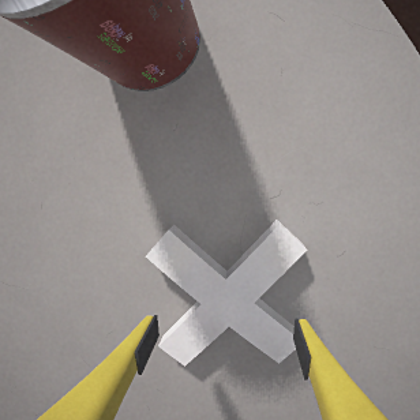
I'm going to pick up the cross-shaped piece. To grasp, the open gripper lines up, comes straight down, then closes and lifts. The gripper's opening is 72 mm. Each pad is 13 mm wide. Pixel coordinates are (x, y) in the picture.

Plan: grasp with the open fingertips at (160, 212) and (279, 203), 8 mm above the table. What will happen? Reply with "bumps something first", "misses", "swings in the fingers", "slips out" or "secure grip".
misses
